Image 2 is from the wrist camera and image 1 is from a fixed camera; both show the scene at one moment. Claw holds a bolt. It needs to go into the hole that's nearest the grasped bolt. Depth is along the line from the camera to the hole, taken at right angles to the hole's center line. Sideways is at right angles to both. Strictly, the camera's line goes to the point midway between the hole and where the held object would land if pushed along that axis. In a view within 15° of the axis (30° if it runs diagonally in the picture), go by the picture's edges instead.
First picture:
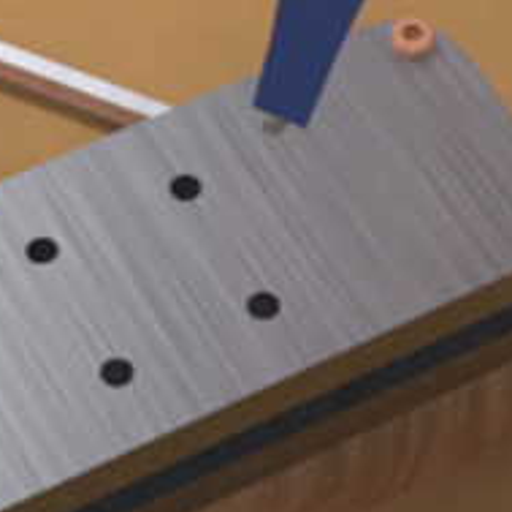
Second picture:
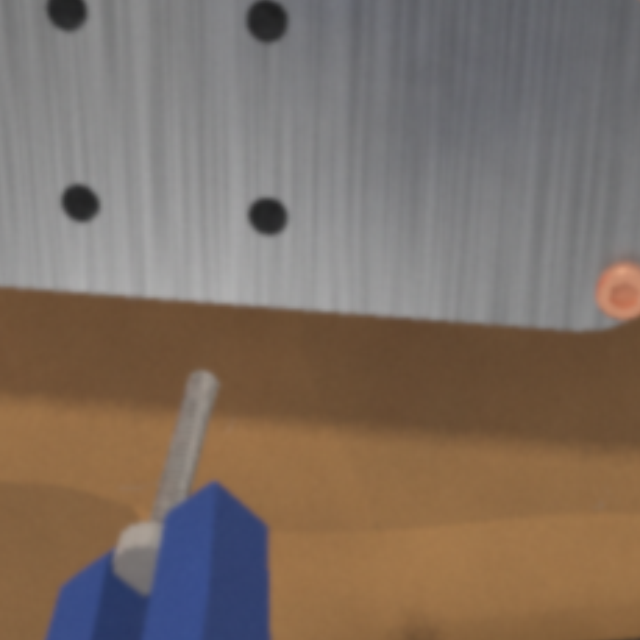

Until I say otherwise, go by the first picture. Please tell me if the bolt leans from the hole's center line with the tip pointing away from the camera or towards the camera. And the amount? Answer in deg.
Unclear from this view: probably between 7 degrees towards and 33 degrees away. I'd look again from closer, or from another side.
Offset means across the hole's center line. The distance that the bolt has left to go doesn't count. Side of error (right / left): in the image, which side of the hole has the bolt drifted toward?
Right
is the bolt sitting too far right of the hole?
yes
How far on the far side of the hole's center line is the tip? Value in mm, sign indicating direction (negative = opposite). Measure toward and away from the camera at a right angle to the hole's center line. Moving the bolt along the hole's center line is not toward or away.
0.3
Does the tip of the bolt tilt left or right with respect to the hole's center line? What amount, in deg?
Unclear from this view: somewhere between 13 degrees left and 24 degrees right. A closer look or another angle would help.
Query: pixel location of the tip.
[273, 125]
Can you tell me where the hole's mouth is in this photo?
[263, 305]
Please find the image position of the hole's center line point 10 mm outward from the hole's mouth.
[264, 261]
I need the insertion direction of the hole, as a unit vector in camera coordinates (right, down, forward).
[0.00, 0.66, 0.75]
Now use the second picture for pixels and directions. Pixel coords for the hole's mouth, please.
[268, 216]
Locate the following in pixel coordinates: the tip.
[203, 381]
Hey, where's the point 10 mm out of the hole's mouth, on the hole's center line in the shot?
[251, 255]
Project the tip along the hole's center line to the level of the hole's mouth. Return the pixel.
[274, 217]
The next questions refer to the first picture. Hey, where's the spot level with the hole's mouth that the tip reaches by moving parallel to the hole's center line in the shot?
[268, 304]
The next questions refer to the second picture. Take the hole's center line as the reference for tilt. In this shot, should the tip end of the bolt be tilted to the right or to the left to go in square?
It should be tilted to the right.
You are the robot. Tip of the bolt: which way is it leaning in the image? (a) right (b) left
b
